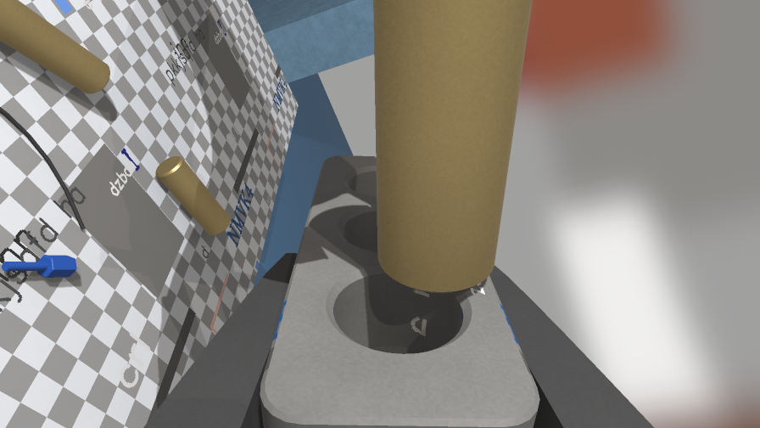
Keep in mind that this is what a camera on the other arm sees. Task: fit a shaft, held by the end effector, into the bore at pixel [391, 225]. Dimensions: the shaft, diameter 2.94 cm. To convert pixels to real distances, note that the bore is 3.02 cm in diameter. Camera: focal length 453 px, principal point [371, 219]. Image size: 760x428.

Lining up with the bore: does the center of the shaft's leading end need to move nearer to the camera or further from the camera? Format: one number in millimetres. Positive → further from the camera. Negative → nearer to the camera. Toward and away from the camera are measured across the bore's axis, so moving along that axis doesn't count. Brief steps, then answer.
Tip at [435, 261], bore at [391, 225]
Gap along the axis ≈ 2.7 mm
Pushed straight in, it lands at [434, 270]
Its miss has a component of 40.4 px nearer to the camera
Scale that way ≈ 1.73 px/mm
Offset = 40.4 / 1.73 = 23.4 mm
So: 23.4

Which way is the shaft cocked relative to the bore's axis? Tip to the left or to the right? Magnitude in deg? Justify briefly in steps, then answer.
Tip at [435, 261]
50 mm back along its center line: [447, 59]
If it were straight, that would be at [455, 56]
The difference has a component of 9.1 px to the left
At about 4.92 px/mm, that's 9.1 / 4.92 = 1.8 mm
Its rear end leans asin(1.8 / 50) = 2° that way, so its tip points to the right
So: 2 degrees right

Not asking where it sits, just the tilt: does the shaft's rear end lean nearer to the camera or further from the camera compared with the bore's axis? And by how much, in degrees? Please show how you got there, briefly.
Tip at [435, 261]
50 mm back along its center line: [447, 59]
If it were straight, that would be at [455, 56]
The difference has a component of 2.4 px nearer to the camera
At about 0.63 px/mm, that's 2.4 / 0.63 = 3.8 mm
Its rear end leans asin(3.8 / 50) = 4° that way, so its tip points further from the camera
So: 4 degrees nearer
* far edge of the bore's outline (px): [394, 205]
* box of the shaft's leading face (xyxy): [386, 234, 485, 293]
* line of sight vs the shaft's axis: 54 degrees
